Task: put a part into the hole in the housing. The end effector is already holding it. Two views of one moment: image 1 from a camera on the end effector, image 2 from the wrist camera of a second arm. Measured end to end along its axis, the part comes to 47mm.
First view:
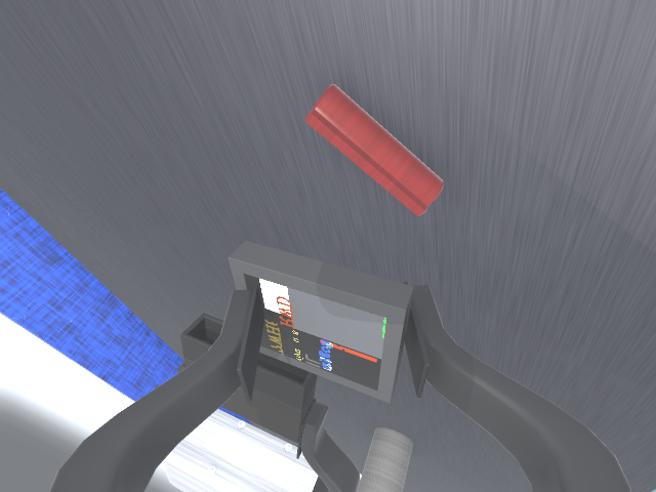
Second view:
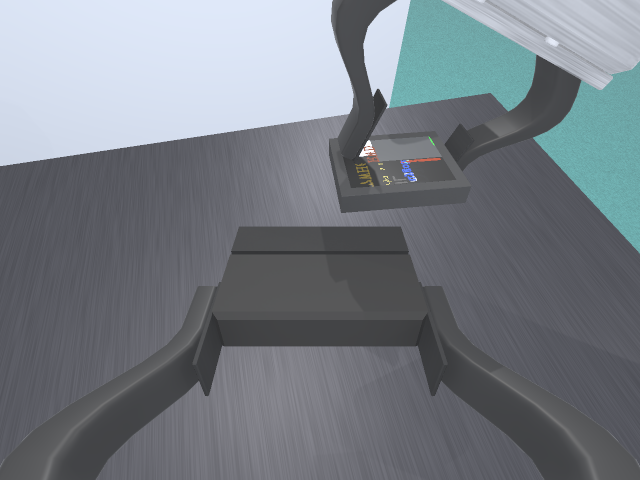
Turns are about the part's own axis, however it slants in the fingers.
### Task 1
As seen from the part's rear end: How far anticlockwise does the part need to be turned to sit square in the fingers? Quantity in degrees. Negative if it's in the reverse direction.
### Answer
25

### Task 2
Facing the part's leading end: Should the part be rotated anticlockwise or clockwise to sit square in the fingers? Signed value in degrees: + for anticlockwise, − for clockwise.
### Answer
-25

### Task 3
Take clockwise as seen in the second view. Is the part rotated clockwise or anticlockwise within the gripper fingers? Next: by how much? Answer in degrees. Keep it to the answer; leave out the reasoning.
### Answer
25 deg anticlockwise
